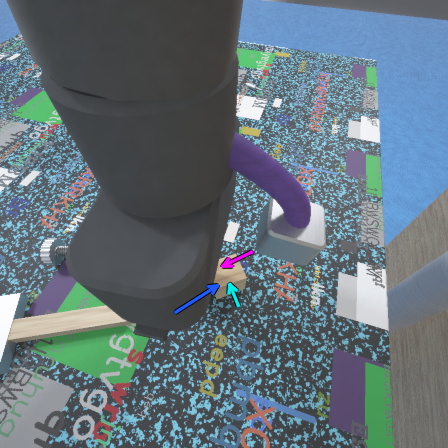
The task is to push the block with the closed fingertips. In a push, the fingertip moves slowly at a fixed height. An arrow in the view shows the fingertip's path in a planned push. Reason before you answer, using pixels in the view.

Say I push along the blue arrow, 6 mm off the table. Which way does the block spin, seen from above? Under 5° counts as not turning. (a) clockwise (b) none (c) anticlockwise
Center of mass: (226, 276)
Path: (175, 312) to (217, 285)
The line of the push goes through the center of mass.
That leaves almost no lever to turn it.
Answer: b
